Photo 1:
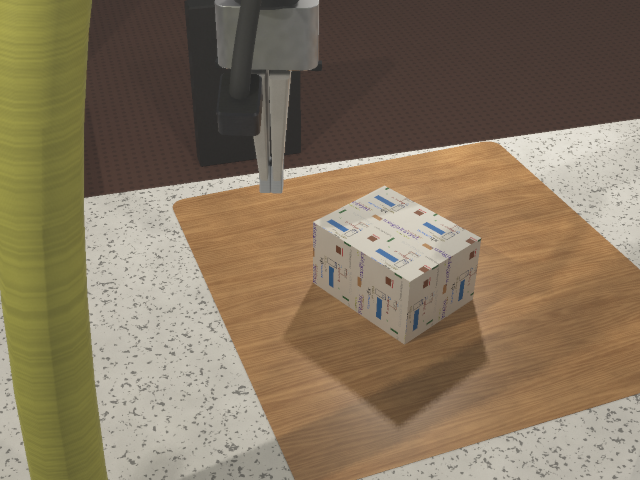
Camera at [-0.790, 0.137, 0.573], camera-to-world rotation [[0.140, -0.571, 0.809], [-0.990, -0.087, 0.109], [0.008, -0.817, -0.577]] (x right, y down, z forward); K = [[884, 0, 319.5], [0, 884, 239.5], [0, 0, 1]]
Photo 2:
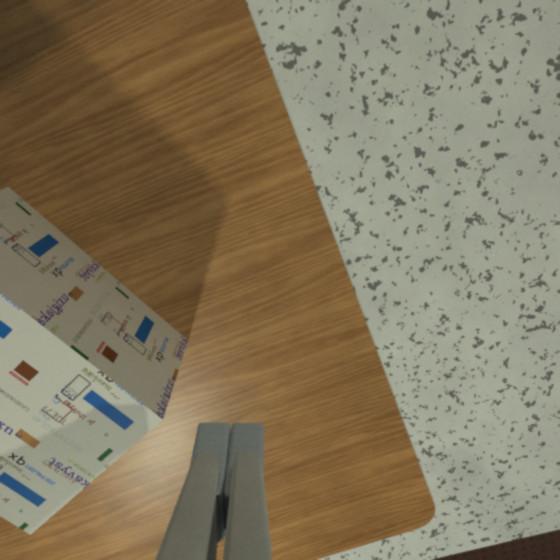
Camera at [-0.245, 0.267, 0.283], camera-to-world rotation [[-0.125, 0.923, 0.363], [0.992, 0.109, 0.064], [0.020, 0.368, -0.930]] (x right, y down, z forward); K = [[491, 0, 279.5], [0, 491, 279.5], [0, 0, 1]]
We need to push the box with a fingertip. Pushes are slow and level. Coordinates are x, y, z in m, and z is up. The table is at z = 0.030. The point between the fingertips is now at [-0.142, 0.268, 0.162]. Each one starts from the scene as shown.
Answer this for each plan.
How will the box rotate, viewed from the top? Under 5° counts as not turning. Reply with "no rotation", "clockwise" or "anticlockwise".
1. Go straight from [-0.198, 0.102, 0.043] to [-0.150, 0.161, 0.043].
clockwise
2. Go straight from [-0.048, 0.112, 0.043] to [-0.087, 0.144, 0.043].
no rotation
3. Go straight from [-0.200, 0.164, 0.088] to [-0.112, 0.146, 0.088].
anticlockwise
